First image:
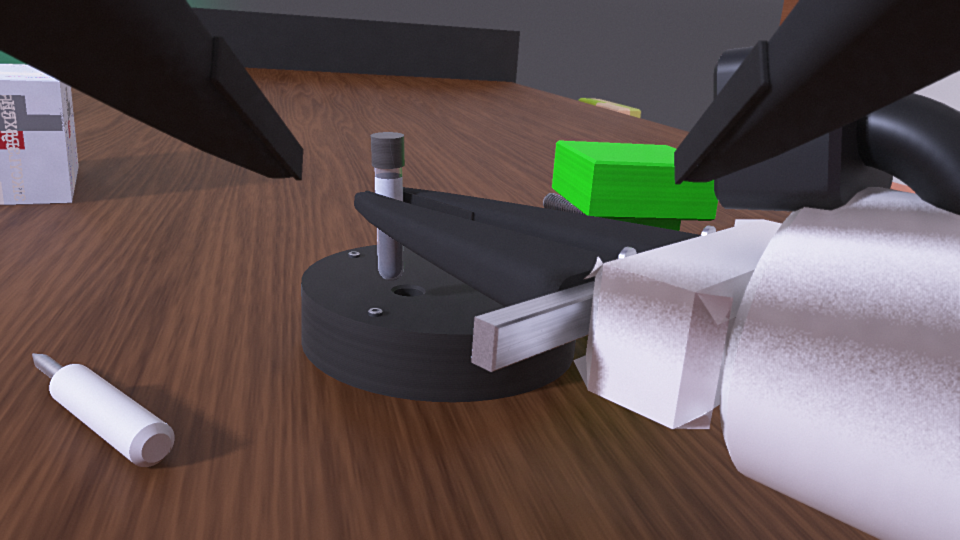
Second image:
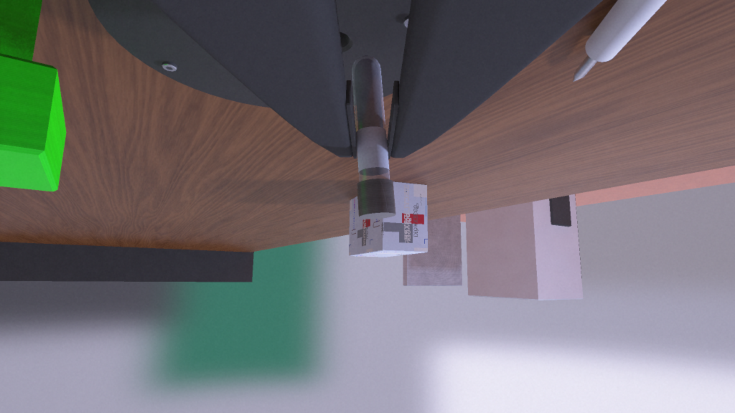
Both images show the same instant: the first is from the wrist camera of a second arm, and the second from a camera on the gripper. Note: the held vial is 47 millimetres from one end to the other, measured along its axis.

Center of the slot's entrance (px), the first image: (408, 290)
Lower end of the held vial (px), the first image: (391, 279)
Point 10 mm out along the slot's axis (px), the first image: (409, 262)
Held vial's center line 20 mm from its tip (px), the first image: (389, 221)
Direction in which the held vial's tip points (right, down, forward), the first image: [-0.02, 0.93, 0.37]
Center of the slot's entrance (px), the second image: (333, 42)
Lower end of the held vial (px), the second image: (365, 57)
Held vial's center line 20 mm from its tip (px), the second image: (370, 121)
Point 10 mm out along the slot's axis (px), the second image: (332, 72)
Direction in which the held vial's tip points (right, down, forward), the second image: [-0.07, -0.98, 0.18]
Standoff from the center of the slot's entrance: 7 mm
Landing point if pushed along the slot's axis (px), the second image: (365, 37)
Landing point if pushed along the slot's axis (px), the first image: (391, 298)
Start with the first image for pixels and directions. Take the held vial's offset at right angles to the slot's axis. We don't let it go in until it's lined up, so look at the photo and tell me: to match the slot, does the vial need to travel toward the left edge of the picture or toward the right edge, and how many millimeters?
Toward the right edge, 6 mm
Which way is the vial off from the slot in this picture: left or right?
left
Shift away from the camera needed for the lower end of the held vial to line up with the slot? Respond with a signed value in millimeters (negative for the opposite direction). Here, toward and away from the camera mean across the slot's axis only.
9
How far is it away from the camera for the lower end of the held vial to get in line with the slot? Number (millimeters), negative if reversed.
9
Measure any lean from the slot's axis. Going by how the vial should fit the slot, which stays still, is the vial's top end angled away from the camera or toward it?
The top end is angled 3 degrees toward the camera.
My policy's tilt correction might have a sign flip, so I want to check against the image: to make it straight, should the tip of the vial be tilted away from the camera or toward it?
The tip should be tilted toward the camera.
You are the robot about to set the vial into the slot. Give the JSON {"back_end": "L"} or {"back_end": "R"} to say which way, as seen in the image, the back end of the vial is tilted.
{"back_end": "L"}
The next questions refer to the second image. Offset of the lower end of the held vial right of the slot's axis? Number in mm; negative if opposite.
10
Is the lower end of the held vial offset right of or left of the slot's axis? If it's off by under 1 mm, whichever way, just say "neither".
Right
